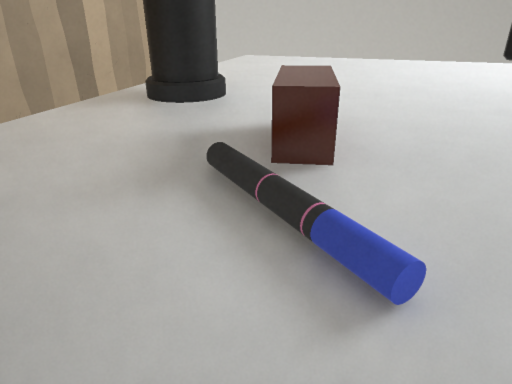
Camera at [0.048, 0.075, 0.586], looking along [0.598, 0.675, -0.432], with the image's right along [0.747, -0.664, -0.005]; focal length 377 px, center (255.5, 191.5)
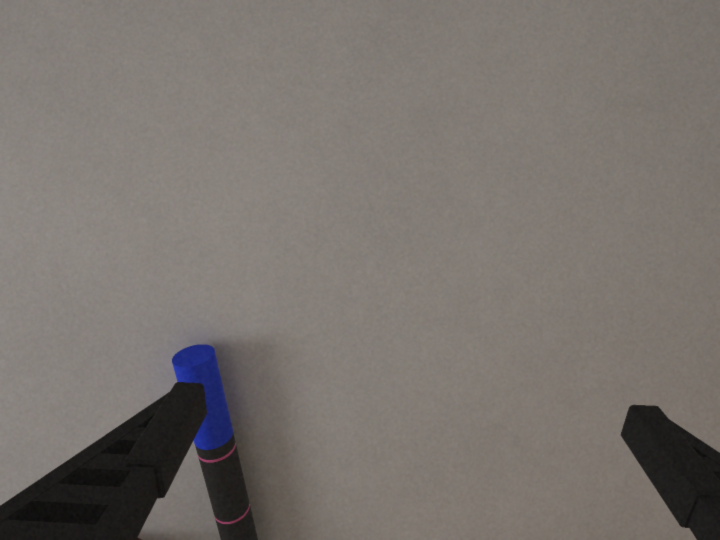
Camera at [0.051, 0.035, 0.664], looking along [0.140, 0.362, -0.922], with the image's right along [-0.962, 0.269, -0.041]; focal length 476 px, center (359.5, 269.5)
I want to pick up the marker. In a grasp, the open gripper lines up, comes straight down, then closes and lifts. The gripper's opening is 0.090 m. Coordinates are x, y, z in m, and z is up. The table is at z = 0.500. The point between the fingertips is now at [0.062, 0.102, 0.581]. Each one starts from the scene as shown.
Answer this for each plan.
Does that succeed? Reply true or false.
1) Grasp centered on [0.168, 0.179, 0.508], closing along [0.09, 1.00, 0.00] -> false
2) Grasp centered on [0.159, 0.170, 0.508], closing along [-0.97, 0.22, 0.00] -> true
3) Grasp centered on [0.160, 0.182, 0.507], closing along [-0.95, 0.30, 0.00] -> true
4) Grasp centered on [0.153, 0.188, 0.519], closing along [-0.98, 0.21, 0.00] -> false
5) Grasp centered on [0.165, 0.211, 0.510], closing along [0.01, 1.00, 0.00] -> false
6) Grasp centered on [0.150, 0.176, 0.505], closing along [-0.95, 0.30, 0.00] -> true
